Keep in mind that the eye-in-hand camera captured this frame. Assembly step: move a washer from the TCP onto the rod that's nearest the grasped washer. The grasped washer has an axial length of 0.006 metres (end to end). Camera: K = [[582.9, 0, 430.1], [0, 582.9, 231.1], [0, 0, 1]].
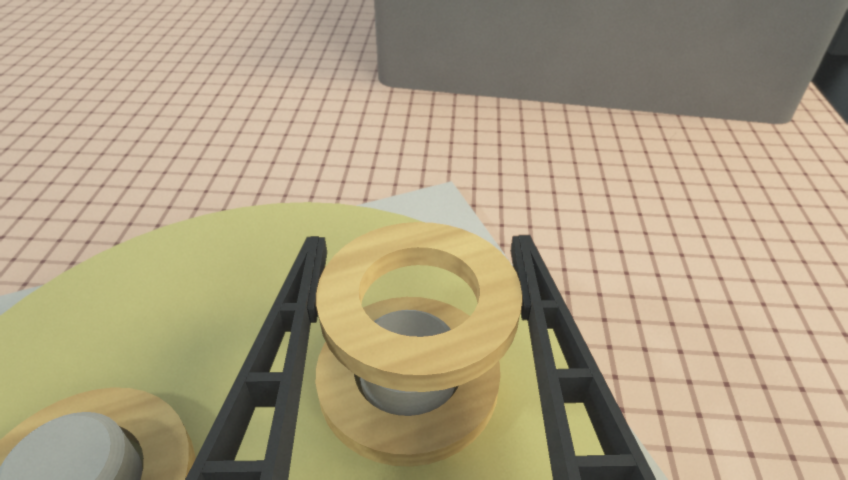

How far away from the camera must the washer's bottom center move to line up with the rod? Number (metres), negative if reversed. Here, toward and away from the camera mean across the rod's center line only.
-0.0031
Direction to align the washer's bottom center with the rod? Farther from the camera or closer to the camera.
Closer
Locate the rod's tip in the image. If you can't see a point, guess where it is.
(407, 343)
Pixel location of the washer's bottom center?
(419, 306)
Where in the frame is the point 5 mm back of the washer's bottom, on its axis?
(419, 291)
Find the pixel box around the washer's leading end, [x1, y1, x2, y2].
[320, 239, 518, 392]
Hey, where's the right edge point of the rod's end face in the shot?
(449, 342)
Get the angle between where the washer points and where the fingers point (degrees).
92°
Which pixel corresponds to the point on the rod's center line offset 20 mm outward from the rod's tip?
(406, 284)
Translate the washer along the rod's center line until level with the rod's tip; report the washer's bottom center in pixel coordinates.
(419, 332)
